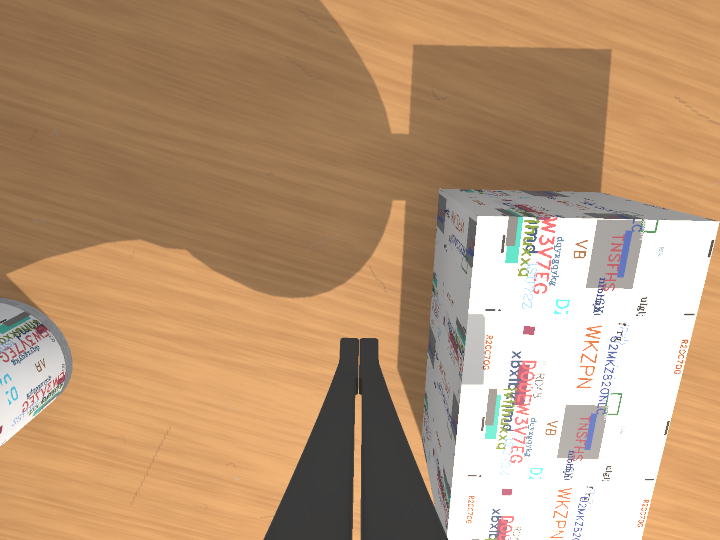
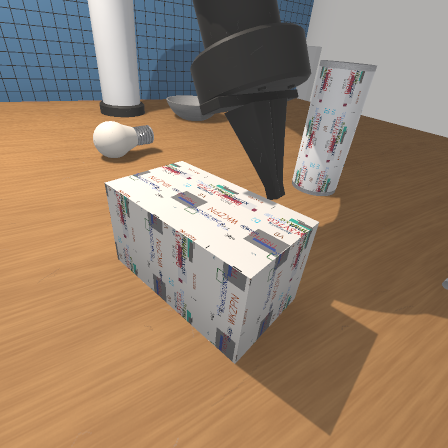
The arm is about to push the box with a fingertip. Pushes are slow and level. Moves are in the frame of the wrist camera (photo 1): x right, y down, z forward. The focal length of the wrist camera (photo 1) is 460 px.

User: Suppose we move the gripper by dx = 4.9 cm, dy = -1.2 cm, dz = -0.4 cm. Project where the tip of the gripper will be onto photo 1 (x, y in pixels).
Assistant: [519, 310]

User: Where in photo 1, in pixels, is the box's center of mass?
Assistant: [529, 360]

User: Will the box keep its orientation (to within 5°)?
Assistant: No

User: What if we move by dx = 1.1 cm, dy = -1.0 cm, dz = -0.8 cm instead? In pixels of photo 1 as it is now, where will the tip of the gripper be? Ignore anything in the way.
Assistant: [396, 318]

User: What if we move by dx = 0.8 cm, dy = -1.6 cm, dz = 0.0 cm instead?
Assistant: [383, 294]

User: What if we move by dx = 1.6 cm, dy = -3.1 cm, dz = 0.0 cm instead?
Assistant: [411, 247]

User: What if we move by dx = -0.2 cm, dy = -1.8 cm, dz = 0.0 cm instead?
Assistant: [353, 290]

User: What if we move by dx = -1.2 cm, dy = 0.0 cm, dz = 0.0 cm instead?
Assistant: [319, 346]

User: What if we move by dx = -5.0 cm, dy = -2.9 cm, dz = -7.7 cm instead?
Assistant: [19, 235]
